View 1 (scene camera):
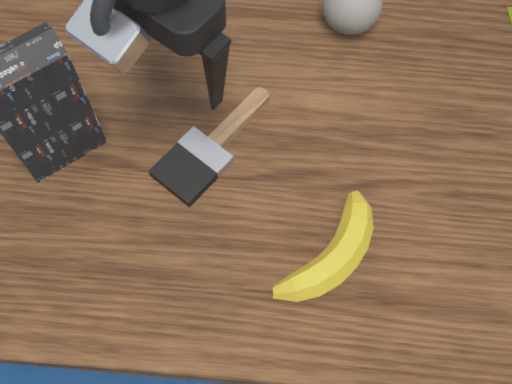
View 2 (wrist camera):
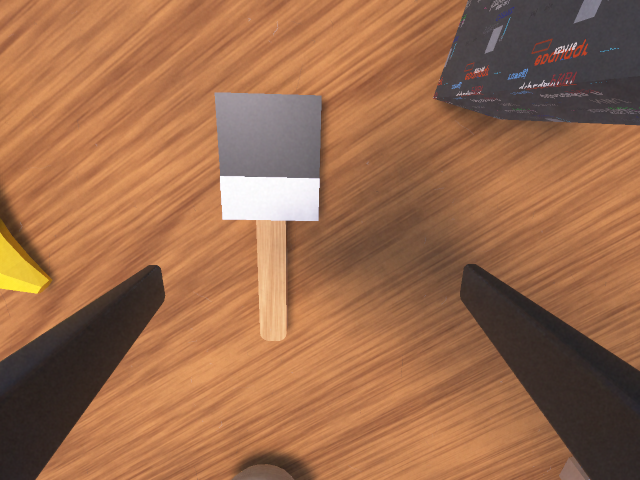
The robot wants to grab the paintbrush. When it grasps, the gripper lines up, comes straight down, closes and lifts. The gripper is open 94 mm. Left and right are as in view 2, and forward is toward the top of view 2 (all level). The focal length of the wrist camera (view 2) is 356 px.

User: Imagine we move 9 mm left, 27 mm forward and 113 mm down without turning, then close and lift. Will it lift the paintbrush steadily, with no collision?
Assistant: Yes

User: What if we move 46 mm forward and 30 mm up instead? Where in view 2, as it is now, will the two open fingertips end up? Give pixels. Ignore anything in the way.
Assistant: (64, 137) and (553, 139)

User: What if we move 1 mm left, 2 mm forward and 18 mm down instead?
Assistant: (178, 253) and (438, 252)

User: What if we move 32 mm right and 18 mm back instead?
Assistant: (268, 330) and (548, 328)

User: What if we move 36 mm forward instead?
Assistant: (144, 166) and (478, 167)

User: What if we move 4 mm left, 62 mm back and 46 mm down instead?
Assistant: (210, 353) and (400, 352)

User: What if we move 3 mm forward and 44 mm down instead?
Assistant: (203, 229) and (422, 228)

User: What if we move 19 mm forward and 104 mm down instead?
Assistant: (230, 170) and (395, 170)

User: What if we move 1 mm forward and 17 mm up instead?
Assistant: (137, 308) and (486, 306)
